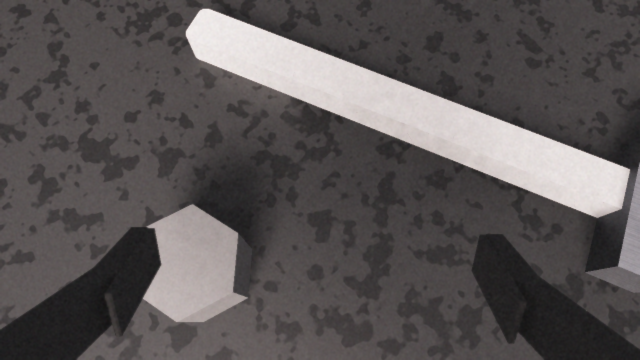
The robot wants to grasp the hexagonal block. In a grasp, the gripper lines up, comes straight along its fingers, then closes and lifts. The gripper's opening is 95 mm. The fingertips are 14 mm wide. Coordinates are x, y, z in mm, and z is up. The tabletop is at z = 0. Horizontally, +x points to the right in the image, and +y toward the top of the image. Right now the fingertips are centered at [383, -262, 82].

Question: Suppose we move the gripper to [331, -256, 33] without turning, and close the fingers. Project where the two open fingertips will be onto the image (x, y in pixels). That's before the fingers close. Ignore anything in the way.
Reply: [76, 253] and [305, 257]

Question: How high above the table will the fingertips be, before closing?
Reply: 33 mm

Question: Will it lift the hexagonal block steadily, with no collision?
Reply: Yes

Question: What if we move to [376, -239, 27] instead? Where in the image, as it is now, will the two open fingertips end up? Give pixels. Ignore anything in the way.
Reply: [193, 214] and [408, 218]

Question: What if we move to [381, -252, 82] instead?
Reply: [158, 214] and [466, 220]
